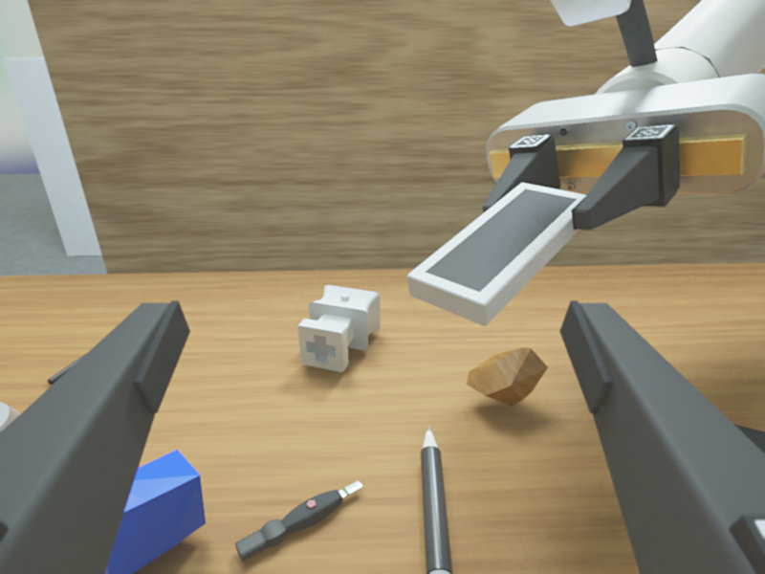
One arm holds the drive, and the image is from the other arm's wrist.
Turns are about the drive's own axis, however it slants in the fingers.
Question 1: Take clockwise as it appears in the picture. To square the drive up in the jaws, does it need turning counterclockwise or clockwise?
Counterclockwise
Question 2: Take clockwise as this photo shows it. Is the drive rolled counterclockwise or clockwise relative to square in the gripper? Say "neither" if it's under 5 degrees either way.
Clockwise
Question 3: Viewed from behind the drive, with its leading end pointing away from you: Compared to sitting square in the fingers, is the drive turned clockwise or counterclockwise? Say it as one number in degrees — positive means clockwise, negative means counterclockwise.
-11.1
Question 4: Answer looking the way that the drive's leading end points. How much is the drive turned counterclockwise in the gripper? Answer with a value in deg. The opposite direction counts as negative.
11.1
